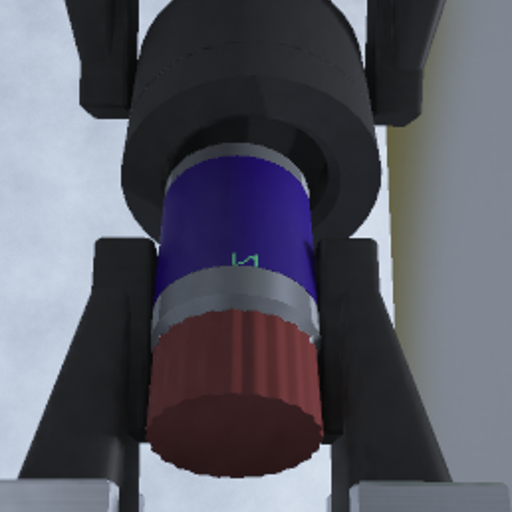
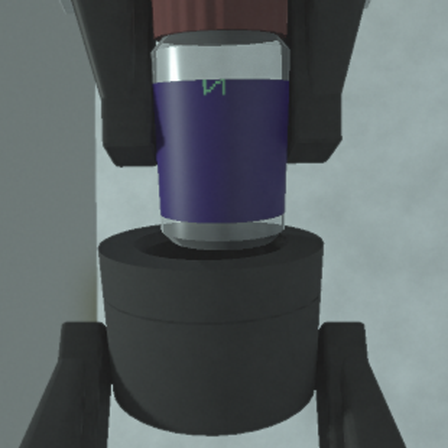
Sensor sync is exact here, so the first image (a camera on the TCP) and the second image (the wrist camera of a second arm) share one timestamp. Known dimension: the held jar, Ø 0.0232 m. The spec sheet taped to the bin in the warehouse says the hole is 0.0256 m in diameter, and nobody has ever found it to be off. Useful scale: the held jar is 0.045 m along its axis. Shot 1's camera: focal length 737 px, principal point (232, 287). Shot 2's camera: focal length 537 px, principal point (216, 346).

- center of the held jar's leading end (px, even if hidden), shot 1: (236, 190)
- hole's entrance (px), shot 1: (250, 187)
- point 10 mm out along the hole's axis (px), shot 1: (251, 231)
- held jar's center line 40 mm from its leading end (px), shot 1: (234, 402)
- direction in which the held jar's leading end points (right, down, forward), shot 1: [0.01, -0.77, 0.64]
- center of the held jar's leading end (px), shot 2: (222, 238)
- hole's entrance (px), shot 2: (210, 240)
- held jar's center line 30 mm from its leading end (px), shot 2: (220, 61)
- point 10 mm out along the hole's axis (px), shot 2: (209, 186)
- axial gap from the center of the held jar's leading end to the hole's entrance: 0.3 mm
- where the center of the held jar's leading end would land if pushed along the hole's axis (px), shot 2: (222, 240)
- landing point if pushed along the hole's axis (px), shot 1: (236, 189)
